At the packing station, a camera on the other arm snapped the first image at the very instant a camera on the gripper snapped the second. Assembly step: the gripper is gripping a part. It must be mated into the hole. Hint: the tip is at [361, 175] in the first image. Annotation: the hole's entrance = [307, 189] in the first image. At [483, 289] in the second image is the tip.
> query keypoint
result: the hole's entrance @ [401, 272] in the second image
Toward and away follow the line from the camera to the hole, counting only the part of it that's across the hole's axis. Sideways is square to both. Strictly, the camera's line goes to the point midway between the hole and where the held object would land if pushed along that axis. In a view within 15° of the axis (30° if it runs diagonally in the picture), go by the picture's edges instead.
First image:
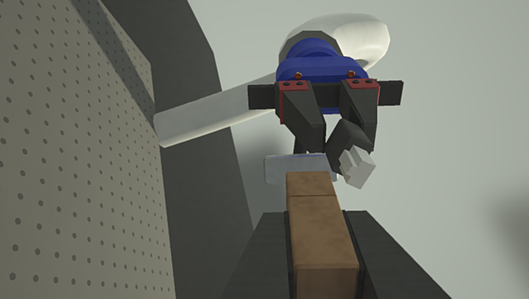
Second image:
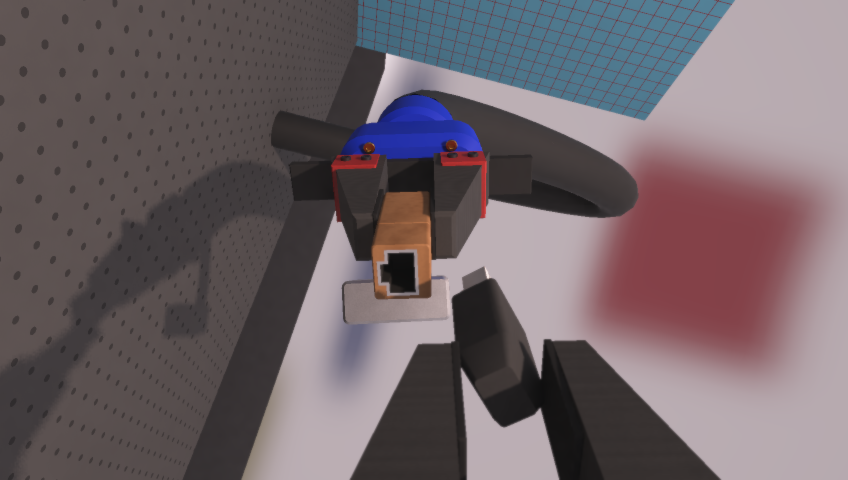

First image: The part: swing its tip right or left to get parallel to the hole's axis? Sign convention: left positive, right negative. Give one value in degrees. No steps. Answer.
0.8
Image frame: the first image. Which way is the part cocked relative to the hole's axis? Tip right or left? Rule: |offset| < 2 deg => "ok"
ok
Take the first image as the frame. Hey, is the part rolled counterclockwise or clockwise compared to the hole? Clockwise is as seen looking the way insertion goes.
counterclockwise
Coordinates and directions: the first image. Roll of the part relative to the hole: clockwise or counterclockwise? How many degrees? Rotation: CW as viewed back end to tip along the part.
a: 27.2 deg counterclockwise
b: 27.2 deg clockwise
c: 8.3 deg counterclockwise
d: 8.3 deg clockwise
a
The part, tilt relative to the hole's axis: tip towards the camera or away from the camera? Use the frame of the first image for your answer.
towards
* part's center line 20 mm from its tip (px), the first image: [350, 154]
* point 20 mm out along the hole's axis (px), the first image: [302, 164]
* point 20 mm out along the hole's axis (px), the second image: [397, 310]
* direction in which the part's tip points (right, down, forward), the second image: [0.01, -0.35, 0.94]
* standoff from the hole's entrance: 6.5 mm
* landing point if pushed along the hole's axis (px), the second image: [480, 277]
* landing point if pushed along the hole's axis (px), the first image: [365, 183]
